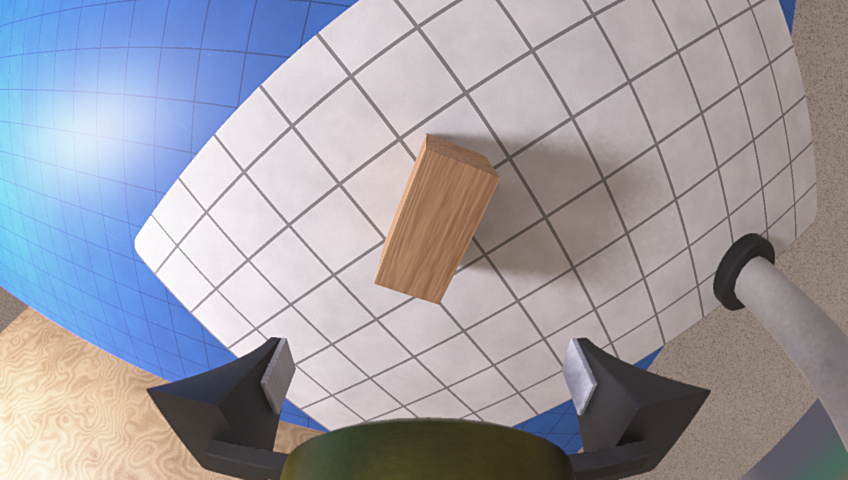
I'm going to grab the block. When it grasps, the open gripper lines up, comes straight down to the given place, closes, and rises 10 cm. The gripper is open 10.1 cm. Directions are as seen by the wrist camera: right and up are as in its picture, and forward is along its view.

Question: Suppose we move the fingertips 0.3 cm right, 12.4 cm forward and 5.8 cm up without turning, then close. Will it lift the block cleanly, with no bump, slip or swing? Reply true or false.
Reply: true
